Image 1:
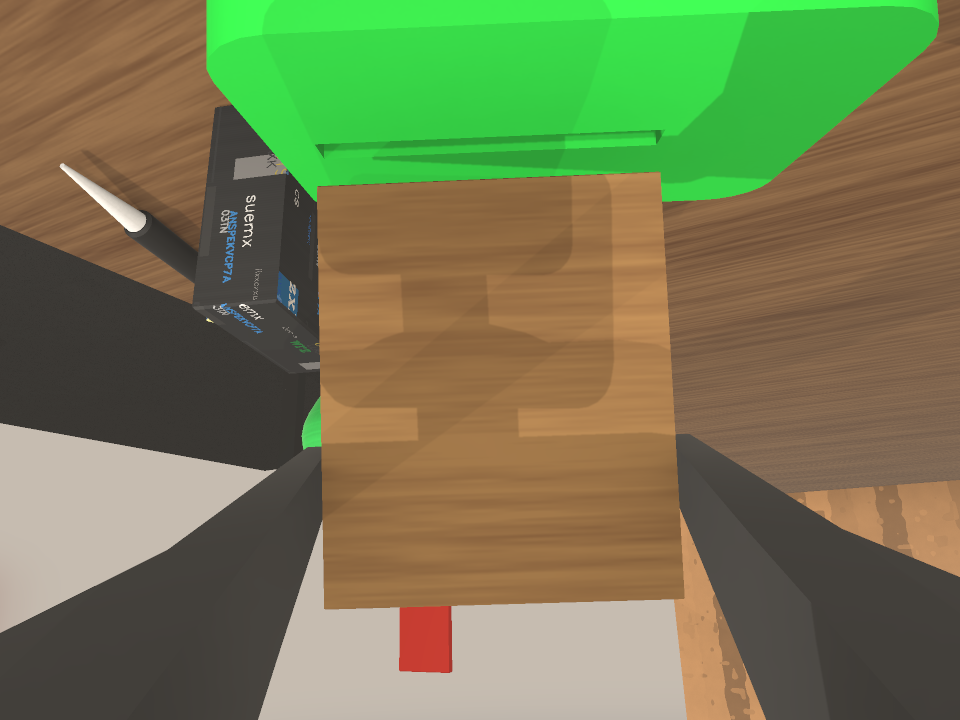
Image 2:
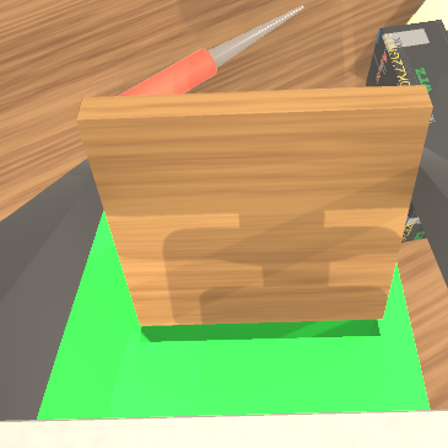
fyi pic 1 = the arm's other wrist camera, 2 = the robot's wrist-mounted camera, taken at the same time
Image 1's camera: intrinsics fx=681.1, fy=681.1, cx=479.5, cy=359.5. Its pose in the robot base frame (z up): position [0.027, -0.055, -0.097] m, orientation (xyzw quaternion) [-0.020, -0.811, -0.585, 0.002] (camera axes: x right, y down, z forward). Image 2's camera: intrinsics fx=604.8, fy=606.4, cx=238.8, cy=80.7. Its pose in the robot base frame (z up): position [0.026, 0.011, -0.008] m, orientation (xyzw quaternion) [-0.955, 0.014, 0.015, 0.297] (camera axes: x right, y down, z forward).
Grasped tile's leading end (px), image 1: x=487, y=183
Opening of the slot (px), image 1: x=489, y=144
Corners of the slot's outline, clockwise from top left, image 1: x=314, y=144, x=665, y=129, x=656, y=145, x=324, y=158
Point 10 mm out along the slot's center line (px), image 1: x=491, y=199
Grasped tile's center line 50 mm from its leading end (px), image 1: x=498, y=468
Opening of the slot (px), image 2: x=259, y=326
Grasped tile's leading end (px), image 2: x=260, y=312
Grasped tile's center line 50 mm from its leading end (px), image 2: x=255, y=184
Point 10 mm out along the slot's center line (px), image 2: x=258, y=306
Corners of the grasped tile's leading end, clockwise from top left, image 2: x=142, y=305, x=378, y=298, x=382, y=319, x=140, y=326
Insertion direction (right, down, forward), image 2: [0.04, 0.75, 0.66]
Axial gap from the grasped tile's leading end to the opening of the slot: 7 mm
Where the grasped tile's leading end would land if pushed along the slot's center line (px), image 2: x=261, y=326
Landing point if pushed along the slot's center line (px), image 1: x=486, y=144
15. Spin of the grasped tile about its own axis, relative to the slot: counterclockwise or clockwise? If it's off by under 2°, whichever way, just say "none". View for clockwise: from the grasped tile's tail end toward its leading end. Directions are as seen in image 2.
none
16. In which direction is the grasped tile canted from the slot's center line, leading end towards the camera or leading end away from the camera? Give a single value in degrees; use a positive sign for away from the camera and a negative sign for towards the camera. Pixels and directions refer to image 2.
0
